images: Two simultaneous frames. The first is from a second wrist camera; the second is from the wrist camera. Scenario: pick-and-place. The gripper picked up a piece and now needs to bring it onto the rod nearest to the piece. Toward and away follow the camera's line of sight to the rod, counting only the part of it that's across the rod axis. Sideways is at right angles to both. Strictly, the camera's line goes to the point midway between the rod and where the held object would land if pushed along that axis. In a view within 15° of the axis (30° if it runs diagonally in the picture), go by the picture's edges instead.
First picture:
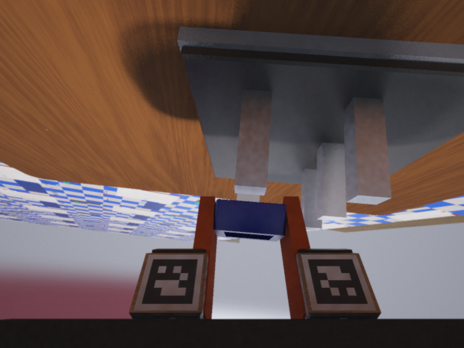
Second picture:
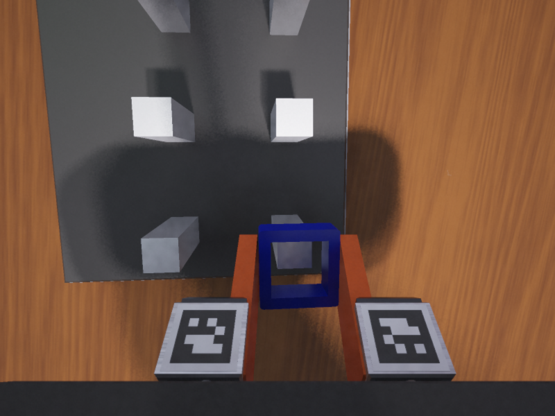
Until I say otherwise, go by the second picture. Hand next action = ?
It's lined up and straight, so push it straight on.

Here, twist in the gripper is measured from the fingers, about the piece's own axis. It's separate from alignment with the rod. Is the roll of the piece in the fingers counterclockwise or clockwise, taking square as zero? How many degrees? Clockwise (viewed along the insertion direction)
0.3 degrees counterclockwise

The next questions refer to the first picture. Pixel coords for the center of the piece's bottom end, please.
(250, 208)

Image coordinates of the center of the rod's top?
(250, 190)

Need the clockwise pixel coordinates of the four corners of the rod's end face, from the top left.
(234, 185), (266, 187), (264, 195), (234, 193)

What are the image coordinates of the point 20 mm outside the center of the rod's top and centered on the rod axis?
(245, 245)

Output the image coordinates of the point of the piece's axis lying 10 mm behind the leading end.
(248, 236)

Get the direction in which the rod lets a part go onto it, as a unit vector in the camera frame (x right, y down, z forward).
[0.09, -0.95, 0.31]

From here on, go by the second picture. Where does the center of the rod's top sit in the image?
(294, 251)

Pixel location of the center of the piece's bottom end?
(295, 259)

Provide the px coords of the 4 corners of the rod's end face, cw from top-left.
(277, 235), (312, 234), (311, 267), (277, 268)

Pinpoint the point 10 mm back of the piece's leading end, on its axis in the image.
(299, 269)

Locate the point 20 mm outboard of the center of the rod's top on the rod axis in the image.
(303, 271)

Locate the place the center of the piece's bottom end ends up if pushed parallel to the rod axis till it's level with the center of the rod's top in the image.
(293, 253)

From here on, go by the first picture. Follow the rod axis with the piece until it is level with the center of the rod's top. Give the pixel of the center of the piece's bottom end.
(251, 190)
